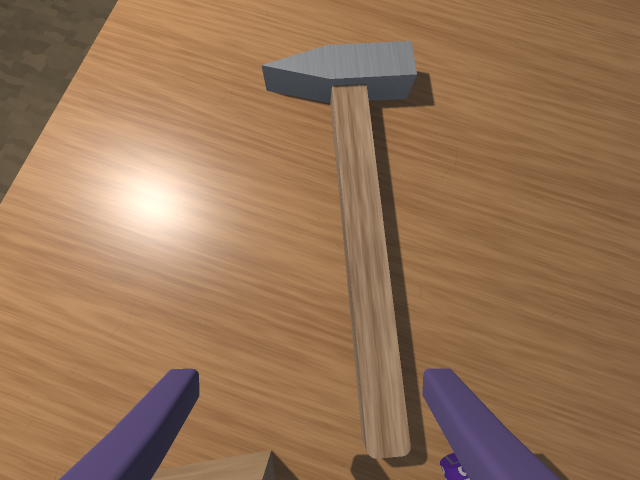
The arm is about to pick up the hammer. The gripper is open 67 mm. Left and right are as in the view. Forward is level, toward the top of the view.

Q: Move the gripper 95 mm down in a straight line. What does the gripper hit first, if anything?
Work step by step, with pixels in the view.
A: Path of the gripper's tip: (311, 384) to (312, 354)
Height above the table: 95 mm to 0 mm
After 75 mm, a finger hits the hammer at (391, 367).
Answer: The hammer
